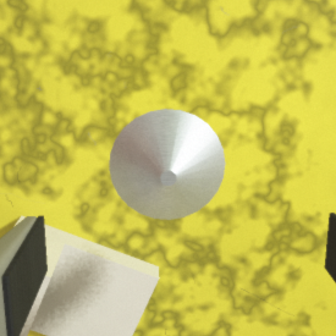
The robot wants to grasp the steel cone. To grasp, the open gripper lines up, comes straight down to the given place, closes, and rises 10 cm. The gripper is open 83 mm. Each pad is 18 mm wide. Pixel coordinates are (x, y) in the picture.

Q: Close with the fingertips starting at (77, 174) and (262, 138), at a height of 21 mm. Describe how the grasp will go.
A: The fingers miss it, and close on air.
